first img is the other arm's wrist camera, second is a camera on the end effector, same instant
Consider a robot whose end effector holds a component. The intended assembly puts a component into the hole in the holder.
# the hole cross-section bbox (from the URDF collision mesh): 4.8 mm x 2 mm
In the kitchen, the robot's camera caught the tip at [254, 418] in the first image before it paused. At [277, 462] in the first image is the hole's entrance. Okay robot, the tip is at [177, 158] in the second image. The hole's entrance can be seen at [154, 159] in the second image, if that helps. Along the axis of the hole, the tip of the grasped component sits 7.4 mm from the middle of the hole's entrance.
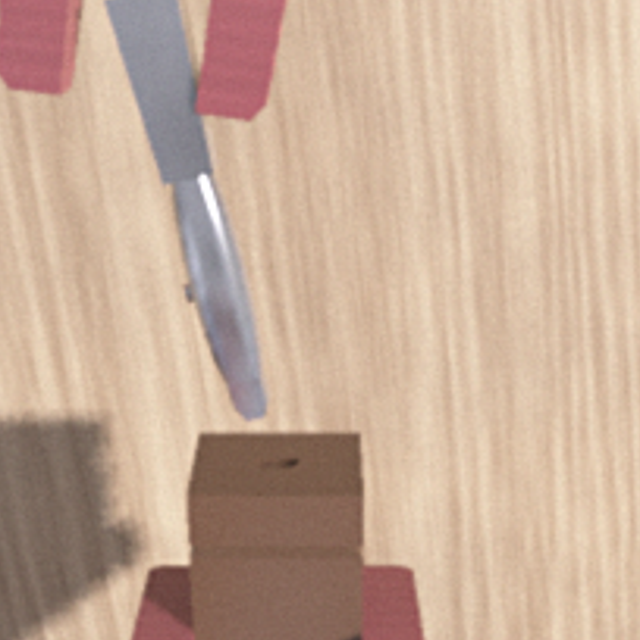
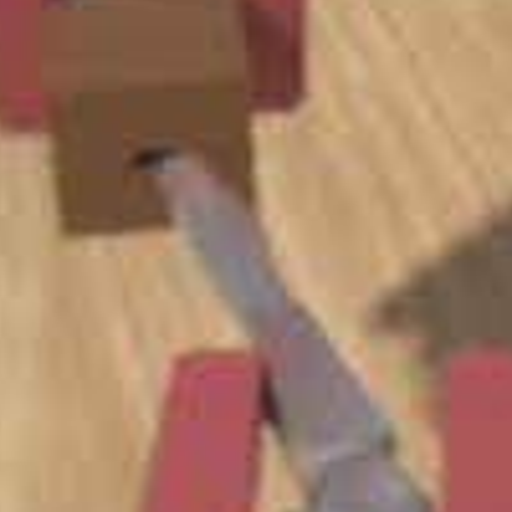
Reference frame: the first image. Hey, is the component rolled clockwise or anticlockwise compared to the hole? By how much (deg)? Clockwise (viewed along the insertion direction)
Can't tell exactly from this view: somewhere between 5.0 degrees clockwise and 26.0 degrees anticlockwise. A closer look or another angle would help.

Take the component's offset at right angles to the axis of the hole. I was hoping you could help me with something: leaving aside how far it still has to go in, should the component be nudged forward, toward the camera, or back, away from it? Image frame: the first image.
back

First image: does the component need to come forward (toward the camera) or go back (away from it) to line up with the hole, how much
back, 4.4 mm

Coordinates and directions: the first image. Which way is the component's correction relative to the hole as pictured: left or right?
Right

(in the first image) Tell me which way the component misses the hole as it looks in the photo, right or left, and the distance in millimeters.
Left, 2.3 millimeters

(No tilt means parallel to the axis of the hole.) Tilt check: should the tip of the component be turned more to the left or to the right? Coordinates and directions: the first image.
left

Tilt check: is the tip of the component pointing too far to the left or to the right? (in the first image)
right
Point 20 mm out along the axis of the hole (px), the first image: [274, 291]
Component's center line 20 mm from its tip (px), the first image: [208, 241]
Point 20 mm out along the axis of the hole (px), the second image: [164, 284]
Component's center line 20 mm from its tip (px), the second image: [243, 279]
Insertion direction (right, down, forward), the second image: [-0.13, -0.50, 0.86]
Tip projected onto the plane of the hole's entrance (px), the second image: [173, 116]
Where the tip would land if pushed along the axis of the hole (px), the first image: [256, 480]

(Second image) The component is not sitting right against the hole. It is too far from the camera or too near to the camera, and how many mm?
Too near to the camera, by 4.5 mm.

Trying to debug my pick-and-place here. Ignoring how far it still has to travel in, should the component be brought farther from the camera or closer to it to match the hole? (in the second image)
Farther
